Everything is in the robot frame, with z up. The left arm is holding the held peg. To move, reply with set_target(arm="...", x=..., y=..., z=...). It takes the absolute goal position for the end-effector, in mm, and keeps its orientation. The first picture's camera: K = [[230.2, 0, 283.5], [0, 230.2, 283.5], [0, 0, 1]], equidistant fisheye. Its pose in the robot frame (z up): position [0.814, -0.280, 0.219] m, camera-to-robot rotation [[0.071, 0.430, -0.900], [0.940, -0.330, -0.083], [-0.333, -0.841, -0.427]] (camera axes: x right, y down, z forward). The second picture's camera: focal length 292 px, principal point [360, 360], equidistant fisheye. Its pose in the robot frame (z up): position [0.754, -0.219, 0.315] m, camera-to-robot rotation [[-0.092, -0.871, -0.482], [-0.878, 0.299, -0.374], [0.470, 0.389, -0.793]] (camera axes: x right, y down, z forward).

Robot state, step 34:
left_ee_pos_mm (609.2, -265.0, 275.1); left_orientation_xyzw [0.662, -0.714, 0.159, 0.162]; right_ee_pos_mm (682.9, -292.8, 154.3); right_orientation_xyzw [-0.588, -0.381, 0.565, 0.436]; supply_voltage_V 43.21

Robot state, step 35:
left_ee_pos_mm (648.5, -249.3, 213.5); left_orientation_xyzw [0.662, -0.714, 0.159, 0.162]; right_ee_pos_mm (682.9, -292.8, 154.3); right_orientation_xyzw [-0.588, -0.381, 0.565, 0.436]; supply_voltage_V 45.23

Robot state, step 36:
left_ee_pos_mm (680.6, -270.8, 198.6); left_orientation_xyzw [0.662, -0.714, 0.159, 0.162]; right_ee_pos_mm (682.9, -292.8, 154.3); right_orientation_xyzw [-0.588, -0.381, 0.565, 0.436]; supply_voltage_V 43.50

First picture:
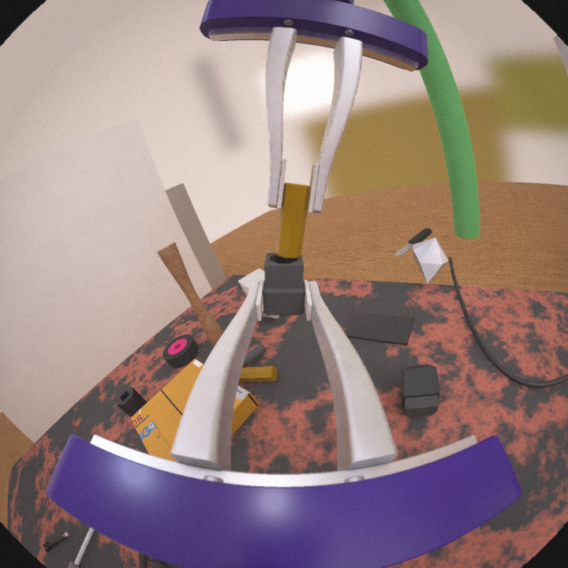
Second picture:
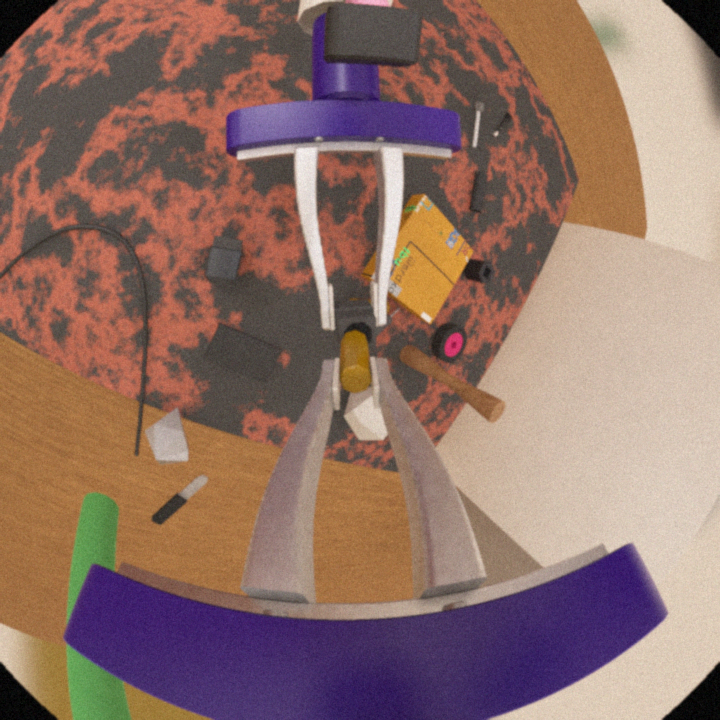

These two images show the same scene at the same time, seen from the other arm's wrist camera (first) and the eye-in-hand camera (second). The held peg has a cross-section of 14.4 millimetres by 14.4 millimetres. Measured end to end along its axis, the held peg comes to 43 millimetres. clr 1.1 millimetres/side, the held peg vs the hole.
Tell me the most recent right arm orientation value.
[-0.588, -0.381, 0.565, 0.436]

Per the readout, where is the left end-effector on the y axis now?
-270.8 mm
